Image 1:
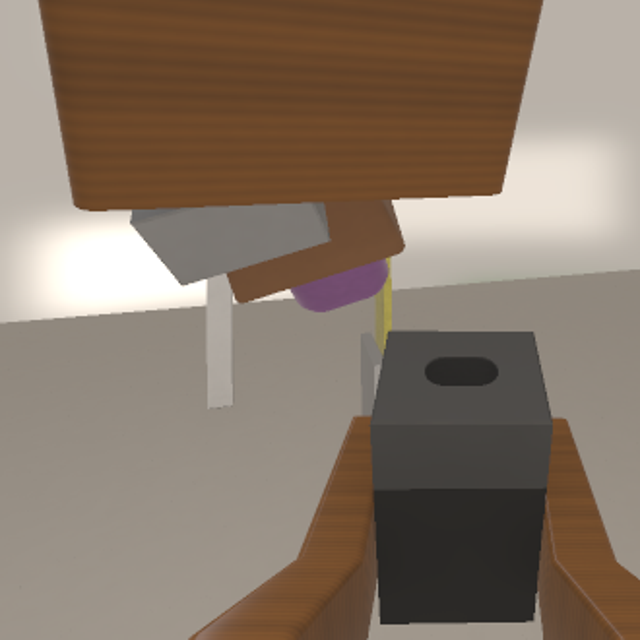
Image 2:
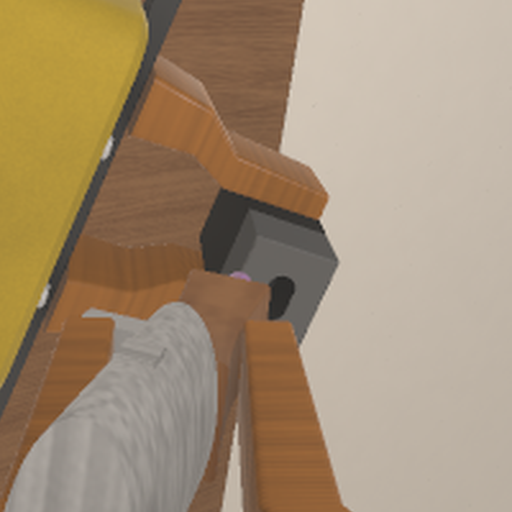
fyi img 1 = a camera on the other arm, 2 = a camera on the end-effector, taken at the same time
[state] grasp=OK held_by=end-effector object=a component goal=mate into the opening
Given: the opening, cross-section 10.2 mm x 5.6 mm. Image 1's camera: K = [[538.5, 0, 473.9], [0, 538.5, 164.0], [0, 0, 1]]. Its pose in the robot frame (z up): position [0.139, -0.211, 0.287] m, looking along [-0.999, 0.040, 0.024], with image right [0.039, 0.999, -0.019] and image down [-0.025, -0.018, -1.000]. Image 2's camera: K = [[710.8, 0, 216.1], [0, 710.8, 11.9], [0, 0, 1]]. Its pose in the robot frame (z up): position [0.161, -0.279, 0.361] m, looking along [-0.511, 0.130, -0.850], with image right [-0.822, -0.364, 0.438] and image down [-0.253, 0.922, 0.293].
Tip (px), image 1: (345, 288)
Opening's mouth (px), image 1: (461, 370)
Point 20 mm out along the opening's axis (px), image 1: (464, 245)
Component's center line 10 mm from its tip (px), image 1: (315, 221)
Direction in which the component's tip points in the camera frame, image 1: [0.09, 0.72, 0.69]
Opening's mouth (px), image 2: (276, 298)
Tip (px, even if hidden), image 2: (238, 297)
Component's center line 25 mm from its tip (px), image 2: (199, 359)
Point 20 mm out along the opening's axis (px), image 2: (297, 366)
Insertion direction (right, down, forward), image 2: [-0.10, -0.21, 0.97]
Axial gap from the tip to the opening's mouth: 24.4 mm
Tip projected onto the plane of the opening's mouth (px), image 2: (223, 223)
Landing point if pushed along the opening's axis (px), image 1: (357, 476)
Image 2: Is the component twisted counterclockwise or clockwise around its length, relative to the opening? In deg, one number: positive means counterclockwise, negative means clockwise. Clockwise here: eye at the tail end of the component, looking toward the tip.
+16
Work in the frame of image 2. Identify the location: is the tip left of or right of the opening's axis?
Left
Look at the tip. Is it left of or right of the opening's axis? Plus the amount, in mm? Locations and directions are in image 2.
6.6 mm left
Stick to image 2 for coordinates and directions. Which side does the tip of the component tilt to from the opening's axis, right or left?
Right
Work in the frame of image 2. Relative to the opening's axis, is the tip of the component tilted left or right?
Right
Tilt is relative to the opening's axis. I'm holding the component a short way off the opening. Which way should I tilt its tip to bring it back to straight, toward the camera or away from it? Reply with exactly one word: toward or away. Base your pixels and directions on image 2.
toward
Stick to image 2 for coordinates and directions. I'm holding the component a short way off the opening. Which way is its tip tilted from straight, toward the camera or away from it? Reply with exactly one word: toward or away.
away
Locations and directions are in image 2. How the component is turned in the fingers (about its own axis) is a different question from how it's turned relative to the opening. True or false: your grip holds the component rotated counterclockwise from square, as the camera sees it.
False
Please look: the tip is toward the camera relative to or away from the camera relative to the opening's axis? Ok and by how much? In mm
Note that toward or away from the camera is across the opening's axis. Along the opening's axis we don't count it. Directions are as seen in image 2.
19.5 mm toward
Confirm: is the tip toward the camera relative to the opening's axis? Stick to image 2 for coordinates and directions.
Yes
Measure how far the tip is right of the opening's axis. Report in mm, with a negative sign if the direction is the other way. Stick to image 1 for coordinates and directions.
-13.2
